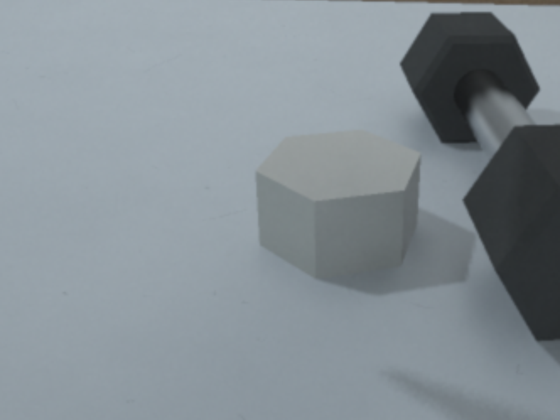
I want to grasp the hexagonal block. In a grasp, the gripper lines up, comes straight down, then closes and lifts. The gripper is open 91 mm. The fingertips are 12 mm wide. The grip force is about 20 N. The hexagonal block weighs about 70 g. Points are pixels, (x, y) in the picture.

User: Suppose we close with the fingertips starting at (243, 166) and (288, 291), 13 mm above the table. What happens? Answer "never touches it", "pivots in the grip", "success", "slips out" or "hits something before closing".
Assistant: slips out
